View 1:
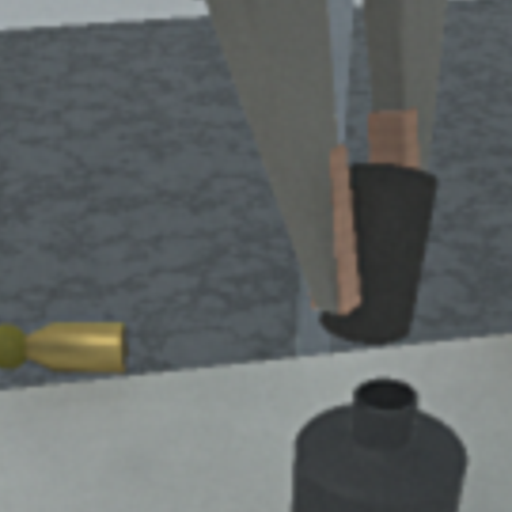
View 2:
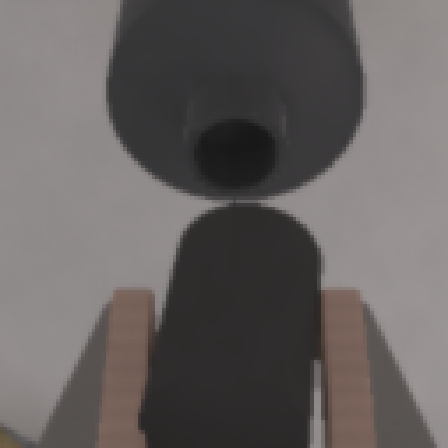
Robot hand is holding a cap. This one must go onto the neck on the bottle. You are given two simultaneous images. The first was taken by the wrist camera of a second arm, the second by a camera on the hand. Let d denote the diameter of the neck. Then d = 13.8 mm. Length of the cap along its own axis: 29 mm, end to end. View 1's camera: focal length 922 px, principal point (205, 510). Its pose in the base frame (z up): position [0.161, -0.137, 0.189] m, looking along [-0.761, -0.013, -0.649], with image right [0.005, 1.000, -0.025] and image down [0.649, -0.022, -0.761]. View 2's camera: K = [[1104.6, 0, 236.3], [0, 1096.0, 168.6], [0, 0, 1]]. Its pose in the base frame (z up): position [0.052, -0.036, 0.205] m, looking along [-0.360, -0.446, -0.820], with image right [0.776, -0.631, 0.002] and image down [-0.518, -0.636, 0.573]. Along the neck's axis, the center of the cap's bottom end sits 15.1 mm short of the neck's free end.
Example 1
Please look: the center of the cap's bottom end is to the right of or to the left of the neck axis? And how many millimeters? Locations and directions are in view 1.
5.9 mm left
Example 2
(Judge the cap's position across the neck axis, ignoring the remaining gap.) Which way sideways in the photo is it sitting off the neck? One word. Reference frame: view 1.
left
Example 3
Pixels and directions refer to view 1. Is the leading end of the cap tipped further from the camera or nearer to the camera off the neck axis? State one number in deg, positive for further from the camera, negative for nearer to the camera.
-5
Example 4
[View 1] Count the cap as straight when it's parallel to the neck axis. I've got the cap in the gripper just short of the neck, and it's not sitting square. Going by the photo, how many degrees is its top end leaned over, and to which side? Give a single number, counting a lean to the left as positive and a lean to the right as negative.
-3°
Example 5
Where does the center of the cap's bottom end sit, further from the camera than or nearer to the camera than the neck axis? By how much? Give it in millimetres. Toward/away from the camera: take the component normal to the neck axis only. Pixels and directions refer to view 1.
1.2 mm further
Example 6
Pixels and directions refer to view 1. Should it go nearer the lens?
Yes
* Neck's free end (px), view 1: (386, 394)
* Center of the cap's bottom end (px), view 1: (364, 325)
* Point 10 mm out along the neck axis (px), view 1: (391, 353)
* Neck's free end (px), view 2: (236, 154)
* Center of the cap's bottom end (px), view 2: (249, 258)
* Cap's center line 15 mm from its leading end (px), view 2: (237, 341)
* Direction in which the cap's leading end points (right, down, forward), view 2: [0.10, -0.57, 0.82]
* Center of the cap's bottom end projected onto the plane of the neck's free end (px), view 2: (248, 188)
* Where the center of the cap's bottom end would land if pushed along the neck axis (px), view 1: (358, 389)
